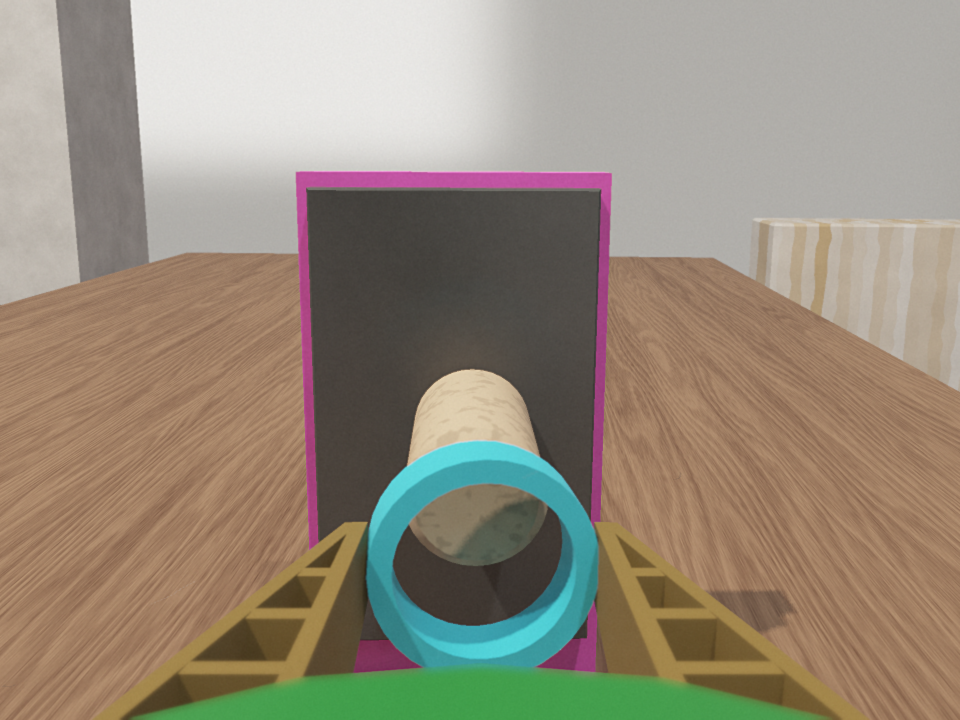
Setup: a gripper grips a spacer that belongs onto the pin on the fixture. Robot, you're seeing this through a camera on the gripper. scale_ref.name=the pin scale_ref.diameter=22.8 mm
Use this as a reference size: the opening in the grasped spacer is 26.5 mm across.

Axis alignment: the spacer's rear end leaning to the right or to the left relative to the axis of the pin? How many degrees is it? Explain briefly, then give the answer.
Leading end at [477, 545]
10 mm back along its center line: [484, 571]
If it were straight, that would be at [478, 573]
The difference has a component of 6.3 px to the right
At about 7.02 px/mm, that's 6.3 / 7.02 = 0.9 mm
Its rear end leans asin(0.9 / 10) = 5° that way, so its leading end points to the left
=> right, 5°

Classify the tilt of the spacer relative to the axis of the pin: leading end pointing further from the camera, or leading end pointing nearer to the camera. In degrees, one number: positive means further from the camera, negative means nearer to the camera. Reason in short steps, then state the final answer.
If it were straight, the spacer would be seen about 23° from end-on
It's seen about 22° from end-on
Its rear end leans 23 - 22 = 1° nearer to the camera, so its leading end points further from the camera
=> +1

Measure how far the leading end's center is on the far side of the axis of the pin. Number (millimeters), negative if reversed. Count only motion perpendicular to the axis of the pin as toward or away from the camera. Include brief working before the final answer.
Leading end at [477, 545], pin at [476, 501]
Gap along the axis ≈ 3.0 mm
Pushed straight on, it lands at [476, 537]
Its miss has a component of 35.6 px further from the camera
Scale that way ≈ 6.06 px/mm
Offset = 35.6 / 6.06 = 5.9 mm
=> +5.9

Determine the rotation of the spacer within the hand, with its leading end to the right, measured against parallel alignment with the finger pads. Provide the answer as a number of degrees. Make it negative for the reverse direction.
-6

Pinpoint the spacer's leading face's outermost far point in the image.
[482, 646]

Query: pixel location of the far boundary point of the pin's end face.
[479, 560]

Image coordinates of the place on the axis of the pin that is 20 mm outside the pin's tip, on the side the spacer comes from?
[478, 555]

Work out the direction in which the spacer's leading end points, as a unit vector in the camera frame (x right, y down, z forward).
[-0.11, -0.19, 0.98]

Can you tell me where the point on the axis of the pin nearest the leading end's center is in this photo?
[476, 509]

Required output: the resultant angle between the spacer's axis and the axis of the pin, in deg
5°
